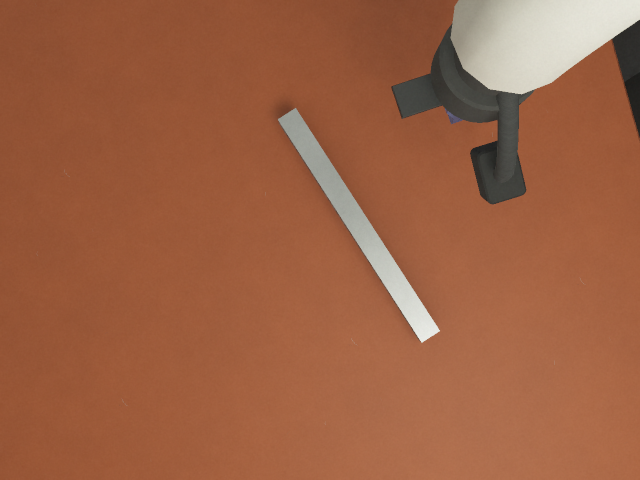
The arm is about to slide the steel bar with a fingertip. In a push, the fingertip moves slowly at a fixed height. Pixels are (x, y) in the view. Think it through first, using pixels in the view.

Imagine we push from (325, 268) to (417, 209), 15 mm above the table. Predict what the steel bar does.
Center of mass: (357, 225)
Looking along the push, its line passes 17 mm right of the center of mass.
Pushing on the right turns it counterclockwise.
Answer: It slides, and turns counterclockwise by about 30° (seen from above).
